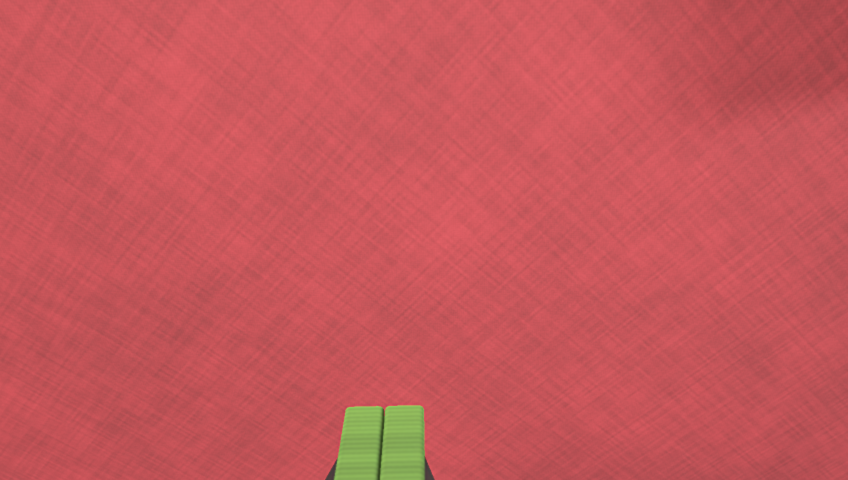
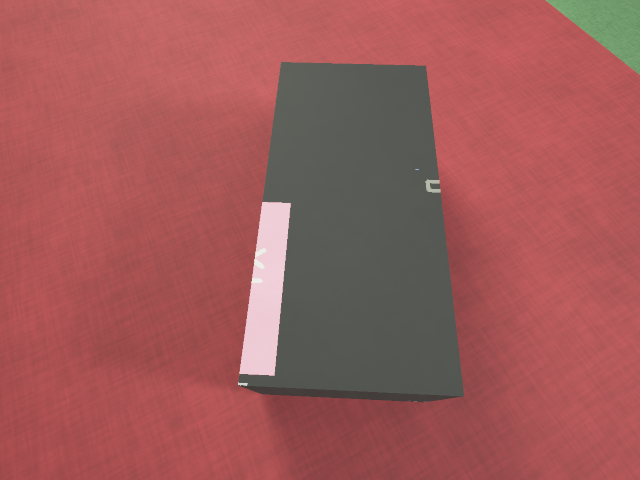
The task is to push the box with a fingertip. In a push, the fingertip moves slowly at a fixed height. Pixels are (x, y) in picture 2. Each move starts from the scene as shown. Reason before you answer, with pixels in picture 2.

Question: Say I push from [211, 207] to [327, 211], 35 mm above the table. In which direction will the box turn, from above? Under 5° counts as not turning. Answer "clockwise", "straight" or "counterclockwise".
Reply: Center of mass: [348, 221]
The line of the push goes through the center of mass.
That leaves almost no lever to turn it.
Answer: straight

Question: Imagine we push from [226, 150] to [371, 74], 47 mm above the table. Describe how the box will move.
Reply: Center of mass: [348, 221]
Looking along the push, its line passes 55 mm left of the center of mass.
Pushing on the left turns it clockwise.
Answer: It slides, and turns clockwise by about 30° (seen from above).

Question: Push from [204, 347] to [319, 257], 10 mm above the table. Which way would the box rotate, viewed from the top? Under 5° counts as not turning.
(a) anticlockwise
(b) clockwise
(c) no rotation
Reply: Center of mass: [348, 221]
The line of the push goes through the center of mass.
The fingertip meets that side 43° from head-on, so it slides along it, and the force ends up right of the center of mass.
That turns it counterclockwise.
Answer: a

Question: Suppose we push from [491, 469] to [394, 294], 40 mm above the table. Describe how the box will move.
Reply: Center of mass: [348, 221]
Looking along the push, its line passes 2 mm left of the center of mass.
That leaves almost no lever to turn it.
Answer: It slides along with almost no turn.

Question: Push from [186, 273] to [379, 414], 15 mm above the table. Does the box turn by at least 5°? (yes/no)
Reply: Center of mass: [348, 221]
Looking along the push, its line passes 63 mm right of the center of mass.
Pushing on the right turns it counterclockwise.
Answer: yes
